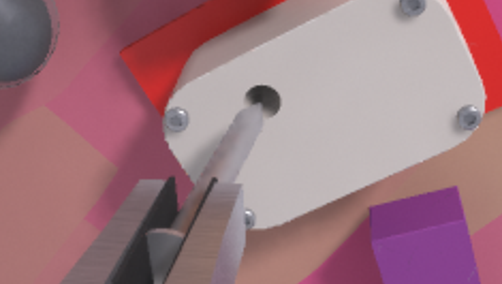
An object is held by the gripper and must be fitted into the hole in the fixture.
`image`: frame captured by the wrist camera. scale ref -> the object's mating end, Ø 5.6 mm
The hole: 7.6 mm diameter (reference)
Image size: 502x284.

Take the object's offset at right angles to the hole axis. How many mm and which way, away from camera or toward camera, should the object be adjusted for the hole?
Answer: 0.7 mm away from the camera.
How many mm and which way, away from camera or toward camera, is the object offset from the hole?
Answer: 0.7 mm toward the camera.
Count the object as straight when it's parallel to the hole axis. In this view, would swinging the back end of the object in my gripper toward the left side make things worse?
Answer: Yes
